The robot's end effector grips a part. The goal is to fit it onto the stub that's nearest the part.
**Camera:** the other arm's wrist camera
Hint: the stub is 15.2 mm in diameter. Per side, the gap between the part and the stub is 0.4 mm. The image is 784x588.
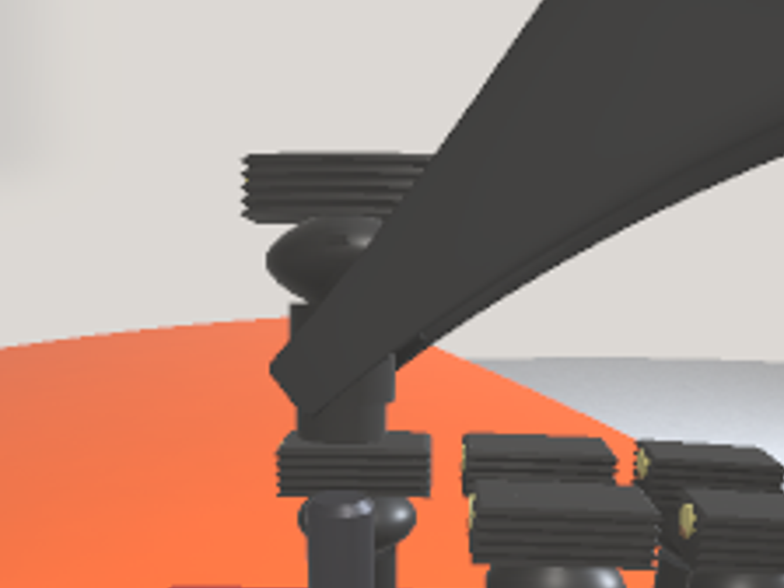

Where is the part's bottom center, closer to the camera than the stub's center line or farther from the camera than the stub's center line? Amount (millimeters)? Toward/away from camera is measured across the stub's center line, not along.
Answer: Unclear from this view: probably between 6.0 mm closer and 4.0 mm farther. A closer look or another angle would help.

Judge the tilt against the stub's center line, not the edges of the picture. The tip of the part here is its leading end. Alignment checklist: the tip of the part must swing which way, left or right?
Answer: right

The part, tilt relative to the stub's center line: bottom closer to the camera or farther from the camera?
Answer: closer

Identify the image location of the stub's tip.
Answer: (339, 497)

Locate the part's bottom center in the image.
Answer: (340, 437)

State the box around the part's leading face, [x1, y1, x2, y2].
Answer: [295, 431, 385, 444]

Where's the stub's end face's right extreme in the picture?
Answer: (365, 497)

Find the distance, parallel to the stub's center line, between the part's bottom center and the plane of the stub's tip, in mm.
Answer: 12.7 mm

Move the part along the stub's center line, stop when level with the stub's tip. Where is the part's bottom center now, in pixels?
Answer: (342, 493)
